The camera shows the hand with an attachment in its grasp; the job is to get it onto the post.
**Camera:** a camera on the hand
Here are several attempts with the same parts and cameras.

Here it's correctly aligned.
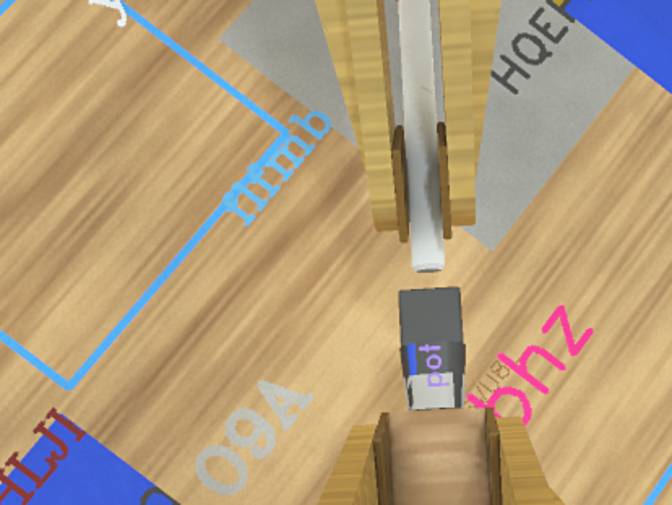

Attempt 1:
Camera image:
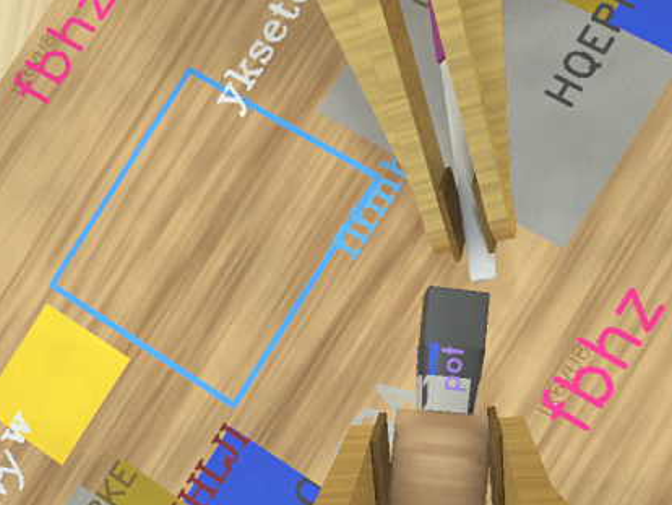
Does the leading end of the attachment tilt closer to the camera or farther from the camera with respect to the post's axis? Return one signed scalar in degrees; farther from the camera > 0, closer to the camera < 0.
-4

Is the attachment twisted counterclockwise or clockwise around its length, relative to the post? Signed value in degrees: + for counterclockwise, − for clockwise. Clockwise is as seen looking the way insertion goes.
-22

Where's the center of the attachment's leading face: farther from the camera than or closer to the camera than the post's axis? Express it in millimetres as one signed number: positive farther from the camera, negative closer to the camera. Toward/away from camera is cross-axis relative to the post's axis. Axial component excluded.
-34
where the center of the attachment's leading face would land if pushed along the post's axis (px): (447, 228)
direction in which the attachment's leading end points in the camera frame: [0.10, -0.99, 0.10]

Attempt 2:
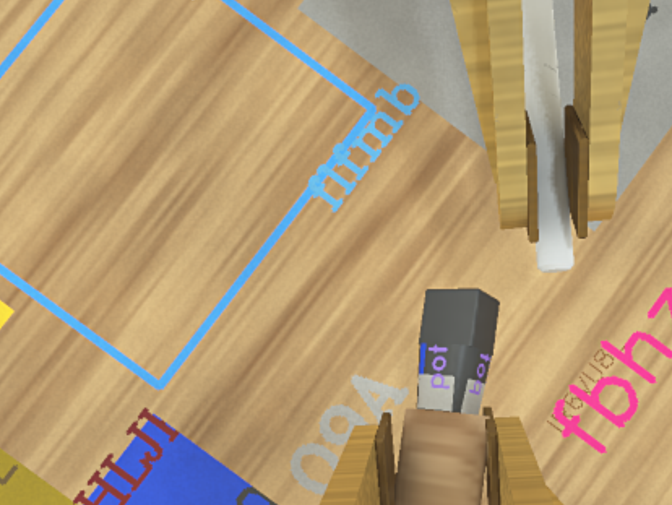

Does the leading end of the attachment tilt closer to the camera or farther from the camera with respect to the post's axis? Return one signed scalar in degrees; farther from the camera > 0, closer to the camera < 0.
2

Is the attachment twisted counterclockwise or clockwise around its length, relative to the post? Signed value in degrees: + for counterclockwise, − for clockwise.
25

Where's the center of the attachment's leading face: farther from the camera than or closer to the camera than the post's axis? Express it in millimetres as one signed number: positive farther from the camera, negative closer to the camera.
6
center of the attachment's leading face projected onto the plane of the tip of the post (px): (462, 287)
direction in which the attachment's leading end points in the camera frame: [0.14, -0.99, 0.10]

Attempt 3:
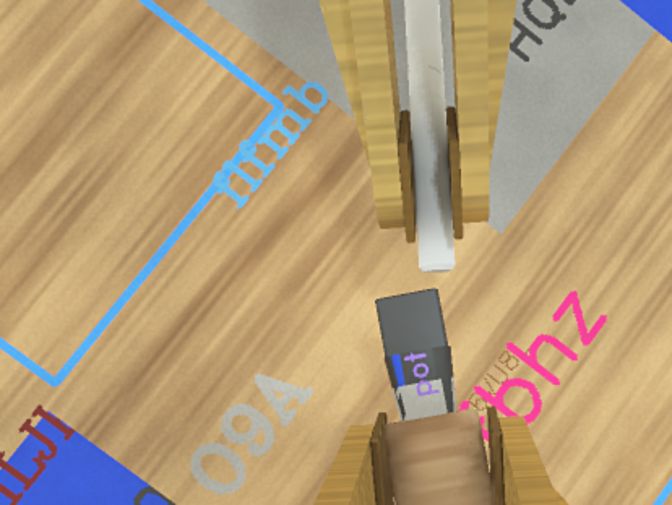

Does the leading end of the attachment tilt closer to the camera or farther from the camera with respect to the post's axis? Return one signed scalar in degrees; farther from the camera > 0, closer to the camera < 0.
-4

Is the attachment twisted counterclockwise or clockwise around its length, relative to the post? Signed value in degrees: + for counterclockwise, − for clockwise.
0

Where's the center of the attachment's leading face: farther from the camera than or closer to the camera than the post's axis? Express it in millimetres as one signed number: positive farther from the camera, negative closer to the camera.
6
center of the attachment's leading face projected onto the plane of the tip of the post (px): (406, 281)
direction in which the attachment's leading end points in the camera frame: [-0.18, -0.98, 0.04]

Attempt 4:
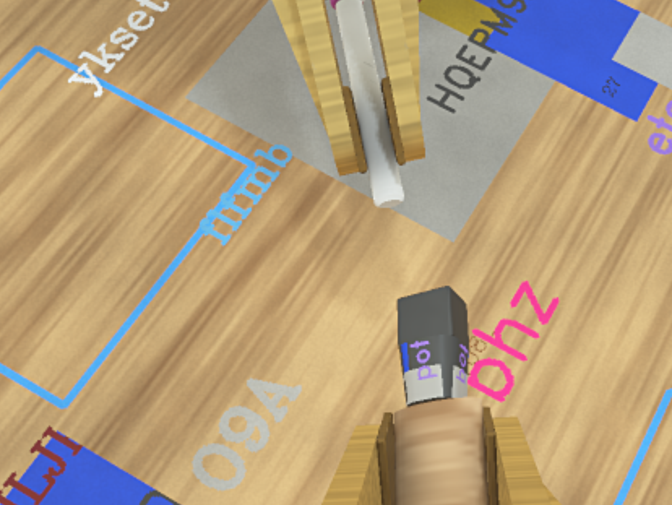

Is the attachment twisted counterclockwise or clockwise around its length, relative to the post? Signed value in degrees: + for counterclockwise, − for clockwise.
21

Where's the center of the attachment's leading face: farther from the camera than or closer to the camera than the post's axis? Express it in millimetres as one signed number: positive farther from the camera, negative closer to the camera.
1
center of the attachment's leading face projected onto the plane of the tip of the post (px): (410, 202)
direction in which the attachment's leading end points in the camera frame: [-0.03, -0.93, 0.36]
